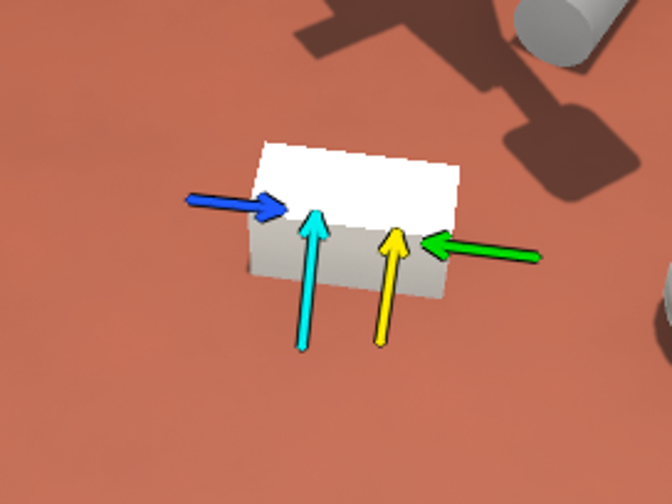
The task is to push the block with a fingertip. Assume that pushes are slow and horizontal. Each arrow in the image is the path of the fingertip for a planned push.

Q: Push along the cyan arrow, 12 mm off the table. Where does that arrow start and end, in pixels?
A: From (302, 346) to (315, 214)

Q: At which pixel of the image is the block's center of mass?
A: (354, 221)

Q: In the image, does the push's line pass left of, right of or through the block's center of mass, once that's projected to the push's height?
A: Left of it

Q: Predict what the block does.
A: It slides, and turns clockwise by about 50° (seen from above).
